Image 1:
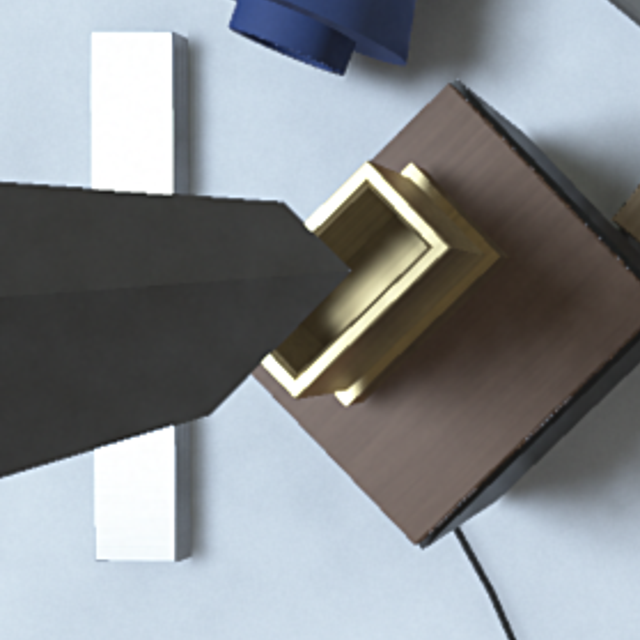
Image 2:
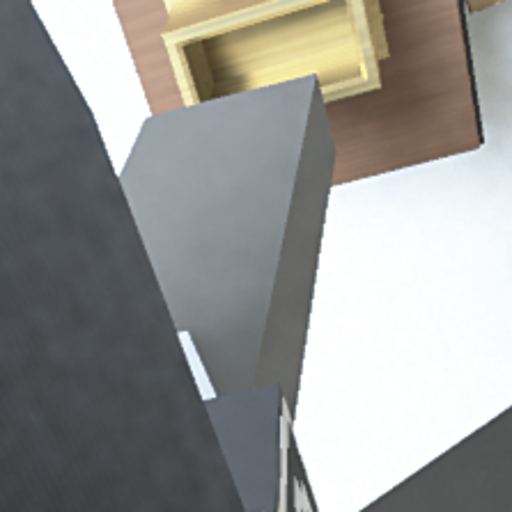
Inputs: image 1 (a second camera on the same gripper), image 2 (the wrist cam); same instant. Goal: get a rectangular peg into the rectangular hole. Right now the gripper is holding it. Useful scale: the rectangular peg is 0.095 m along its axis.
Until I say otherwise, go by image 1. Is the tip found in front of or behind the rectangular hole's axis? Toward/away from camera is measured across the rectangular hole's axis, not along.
behind

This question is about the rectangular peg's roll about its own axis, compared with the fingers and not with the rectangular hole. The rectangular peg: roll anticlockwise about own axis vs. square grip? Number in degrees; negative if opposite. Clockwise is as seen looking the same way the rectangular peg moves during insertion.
0

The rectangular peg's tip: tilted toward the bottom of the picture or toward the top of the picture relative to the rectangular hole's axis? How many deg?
up, 5°

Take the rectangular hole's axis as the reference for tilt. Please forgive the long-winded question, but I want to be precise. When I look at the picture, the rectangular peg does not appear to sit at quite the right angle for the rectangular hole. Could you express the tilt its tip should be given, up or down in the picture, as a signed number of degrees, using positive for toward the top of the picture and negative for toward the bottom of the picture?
-5°

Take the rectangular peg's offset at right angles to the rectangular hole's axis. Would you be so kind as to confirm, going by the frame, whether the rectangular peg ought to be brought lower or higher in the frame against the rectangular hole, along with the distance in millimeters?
Higher, 5.5 mm

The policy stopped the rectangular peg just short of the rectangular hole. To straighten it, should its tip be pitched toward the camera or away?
Its tip should be pitched away from the camera.

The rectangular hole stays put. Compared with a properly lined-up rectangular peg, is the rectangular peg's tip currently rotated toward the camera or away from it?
The tip is rotated 2° toward the camera.

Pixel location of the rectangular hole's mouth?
(331, 280)

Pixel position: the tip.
(250, 309)

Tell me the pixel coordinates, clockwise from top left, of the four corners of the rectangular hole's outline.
(236, 313), (366, 185), (425, 246), (295, 374)

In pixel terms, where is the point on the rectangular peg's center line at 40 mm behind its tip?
(74, 332)

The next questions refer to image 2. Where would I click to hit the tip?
(241, 131)

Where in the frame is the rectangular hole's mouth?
(271, 62)

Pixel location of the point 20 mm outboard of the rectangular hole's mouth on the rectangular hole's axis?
(267, 99)

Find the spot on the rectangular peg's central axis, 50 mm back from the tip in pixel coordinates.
(196, 280)

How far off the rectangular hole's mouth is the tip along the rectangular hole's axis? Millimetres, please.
25.2 mm

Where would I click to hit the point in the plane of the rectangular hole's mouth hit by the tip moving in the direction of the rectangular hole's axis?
(249, 82)

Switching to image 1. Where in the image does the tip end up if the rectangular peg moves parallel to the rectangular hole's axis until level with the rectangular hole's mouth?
(319, 311)

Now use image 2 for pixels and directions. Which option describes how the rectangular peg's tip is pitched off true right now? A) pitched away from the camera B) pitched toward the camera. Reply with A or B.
B

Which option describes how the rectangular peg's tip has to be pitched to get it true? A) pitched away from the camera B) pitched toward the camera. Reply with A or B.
A

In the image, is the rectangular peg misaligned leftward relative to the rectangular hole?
Yes

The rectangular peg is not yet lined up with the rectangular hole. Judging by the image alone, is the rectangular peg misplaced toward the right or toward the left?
Toward the left
